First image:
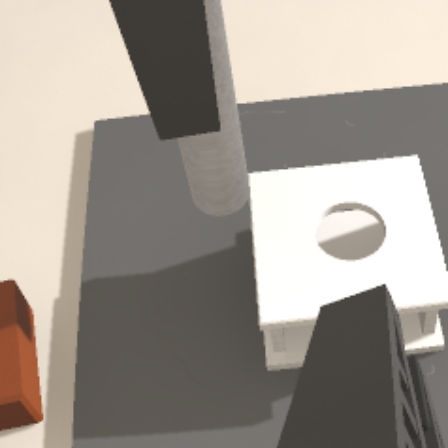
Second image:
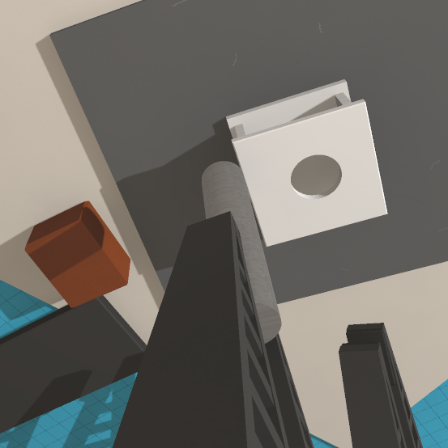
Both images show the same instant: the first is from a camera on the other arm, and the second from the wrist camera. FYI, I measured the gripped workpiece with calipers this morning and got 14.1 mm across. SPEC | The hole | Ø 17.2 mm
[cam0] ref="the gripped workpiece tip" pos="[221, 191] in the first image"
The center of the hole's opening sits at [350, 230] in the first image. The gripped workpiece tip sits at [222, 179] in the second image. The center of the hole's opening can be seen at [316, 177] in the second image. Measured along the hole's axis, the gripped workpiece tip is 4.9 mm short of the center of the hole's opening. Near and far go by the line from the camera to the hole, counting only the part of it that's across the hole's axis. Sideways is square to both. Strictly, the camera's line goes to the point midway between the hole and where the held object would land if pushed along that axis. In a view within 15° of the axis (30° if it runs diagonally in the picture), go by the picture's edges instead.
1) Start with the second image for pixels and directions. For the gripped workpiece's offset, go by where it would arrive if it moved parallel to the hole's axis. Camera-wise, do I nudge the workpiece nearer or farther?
farther
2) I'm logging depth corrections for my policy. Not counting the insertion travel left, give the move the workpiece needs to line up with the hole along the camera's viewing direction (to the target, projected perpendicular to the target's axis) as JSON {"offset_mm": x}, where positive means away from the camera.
{"offset_mm": 13.1}
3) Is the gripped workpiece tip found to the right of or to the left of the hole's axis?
left
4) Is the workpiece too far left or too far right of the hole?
left
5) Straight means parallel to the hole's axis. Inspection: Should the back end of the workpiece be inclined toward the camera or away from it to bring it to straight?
The back end should be inclined 3° toward the camera.
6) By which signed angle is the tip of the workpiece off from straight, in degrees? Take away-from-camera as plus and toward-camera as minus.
-3°
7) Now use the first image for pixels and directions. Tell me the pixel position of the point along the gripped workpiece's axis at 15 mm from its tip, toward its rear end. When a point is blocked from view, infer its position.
[213, 153]
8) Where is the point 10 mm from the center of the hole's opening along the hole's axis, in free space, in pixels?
[350, 204]
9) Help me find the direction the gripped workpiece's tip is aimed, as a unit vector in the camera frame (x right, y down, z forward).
[0.06, 0.59, 0.81]
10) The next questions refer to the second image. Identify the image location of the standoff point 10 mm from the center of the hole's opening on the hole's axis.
[323, 192]
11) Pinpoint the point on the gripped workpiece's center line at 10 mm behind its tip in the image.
[225, 196]
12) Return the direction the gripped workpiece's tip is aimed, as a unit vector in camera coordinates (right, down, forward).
[0.00, -0.49, 0.87]
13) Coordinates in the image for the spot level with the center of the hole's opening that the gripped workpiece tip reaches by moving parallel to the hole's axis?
[221, 172]
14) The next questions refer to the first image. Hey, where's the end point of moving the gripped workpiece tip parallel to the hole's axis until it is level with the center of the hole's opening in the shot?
[223, 204]
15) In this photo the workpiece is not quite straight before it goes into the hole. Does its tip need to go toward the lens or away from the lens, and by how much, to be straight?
Toward the lens, 3°
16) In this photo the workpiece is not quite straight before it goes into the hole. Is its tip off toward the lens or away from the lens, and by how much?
Away from the lens, 3°
